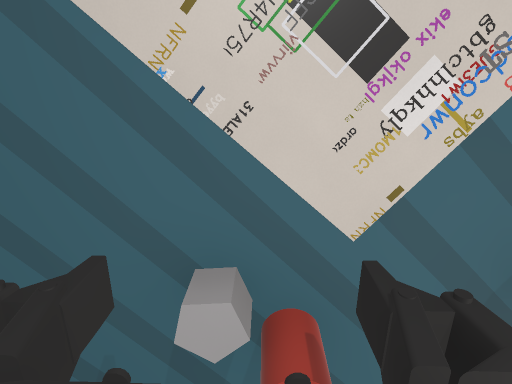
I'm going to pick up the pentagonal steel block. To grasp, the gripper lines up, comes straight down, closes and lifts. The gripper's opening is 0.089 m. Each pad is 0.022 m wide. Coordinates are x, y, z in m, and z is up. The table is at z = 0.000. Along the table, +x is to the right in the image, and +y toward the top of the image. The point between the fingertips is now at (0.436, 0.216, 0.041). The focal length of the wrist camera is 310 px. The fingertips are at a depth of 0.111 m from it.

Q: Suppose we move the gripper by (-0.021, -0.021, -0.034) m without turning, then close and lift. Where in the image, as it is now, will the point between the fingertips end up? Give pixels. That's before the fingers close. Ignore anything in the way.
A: (197, 279)

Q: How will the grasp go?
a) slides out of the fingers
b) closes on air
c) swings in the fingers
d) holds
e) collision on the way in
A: d
